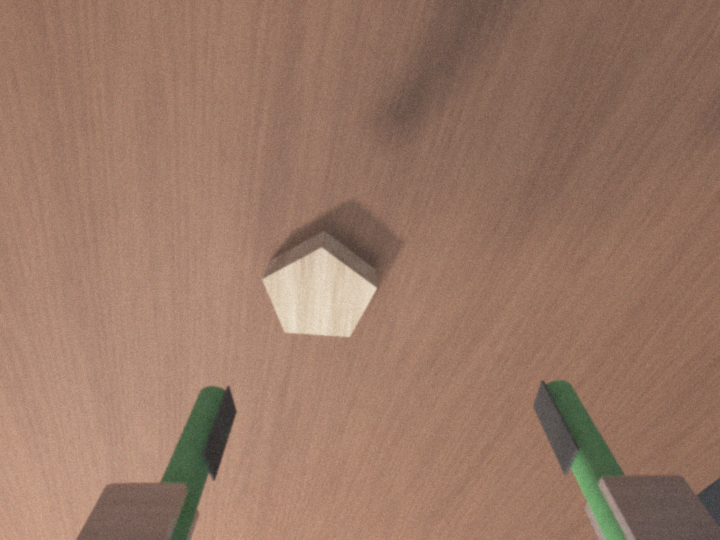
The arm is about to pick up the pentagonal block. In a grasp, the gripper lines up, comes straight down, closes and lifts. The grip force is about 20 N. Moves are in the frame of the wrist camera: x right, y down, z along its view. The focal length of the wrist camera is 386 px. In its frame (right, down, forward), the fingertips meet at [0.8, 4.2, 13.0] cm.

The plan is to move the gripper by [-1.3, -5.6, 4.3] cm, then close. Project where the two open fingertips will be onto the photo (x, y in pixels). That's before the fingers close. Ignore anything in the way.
[236, 242] and [463, 238]

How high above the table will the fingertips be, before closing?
0.6 cm

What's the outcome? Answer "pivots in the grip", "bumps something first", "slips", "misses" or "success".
slips
